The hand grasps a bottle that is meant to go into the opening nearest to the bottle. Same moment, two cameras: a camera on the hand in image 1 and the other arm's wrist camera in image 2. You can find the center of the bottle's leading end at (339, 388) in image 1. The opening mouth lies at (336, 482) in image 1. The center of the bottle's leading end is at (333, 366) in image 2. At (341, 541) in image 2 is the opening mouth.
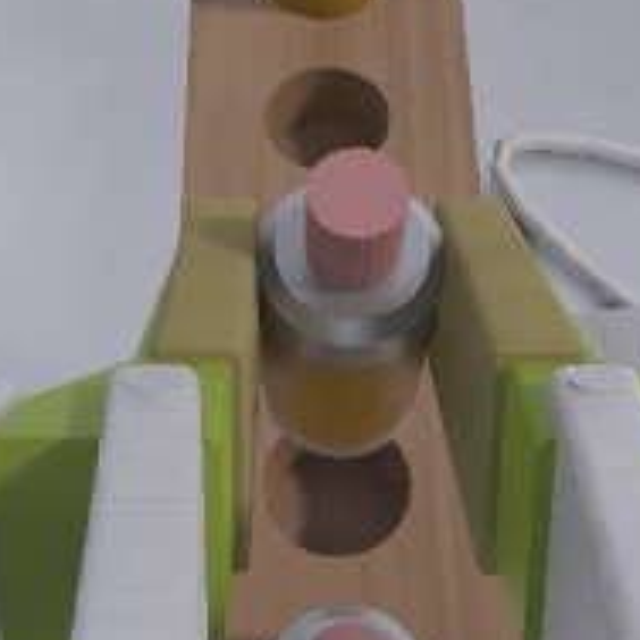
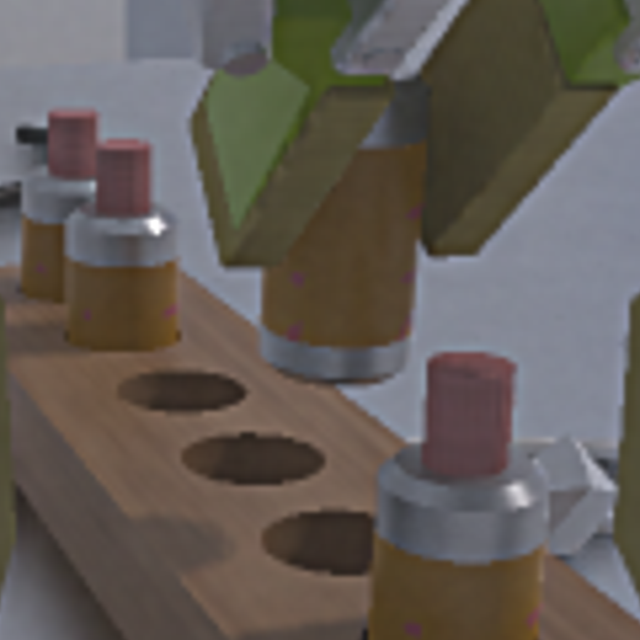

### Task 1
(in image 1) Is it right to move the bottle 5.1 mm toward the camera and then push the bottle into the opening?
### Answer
Yes. It's already straight, so go ahead.
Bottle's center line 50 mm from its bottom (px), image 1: (356, 205)
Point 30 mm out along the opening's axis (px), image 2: (350, 330)
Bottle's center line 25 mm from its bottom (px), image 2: (345, 185)
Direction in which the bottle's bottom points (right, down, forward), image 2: [-0.04, 0.95, 0.31]
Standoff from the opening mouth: 23.4 mm
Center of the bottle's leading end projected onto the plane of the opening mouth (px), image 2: (326, 527)
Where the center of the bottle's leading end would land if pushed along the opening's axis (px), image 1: (335, 449)
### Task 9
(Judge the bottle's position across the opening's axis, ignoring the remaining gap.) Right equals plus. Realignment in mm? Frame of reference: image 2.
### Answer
2.1 mm
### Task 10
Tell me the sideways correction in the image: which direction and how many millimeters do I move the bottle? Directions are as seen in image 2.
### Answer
Right, 2.1 mm
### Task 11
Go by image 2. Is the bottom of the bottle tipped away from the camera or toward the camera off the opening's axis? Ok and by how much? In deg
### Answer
Away, 1°
